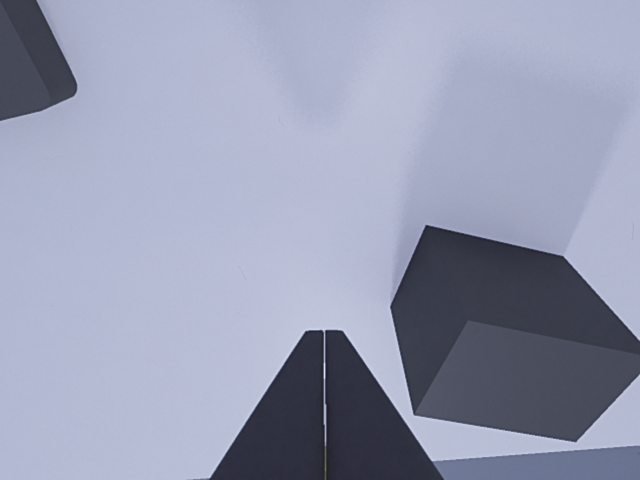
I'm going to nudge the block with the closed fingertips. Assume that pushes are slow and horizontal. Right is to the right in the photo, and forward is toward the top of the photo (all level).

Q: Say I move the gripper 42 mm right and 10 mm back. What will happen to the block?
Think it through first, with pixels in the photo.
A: The push goes from (324, 333) to (452, 356).
In the photo, it goes mostly right.
The center of mass is at (496, 327). Projected to the push's height, it's at (517, 367).
The push's line passes through the center of mass.
Pushing right, through the center of mass, slides it with almost no turn.
Answer: It slides along with almost no turn.

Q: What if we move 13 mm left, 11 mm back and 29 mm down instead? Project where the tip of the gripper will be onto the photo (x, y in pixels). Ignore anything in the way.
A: (289, 301)
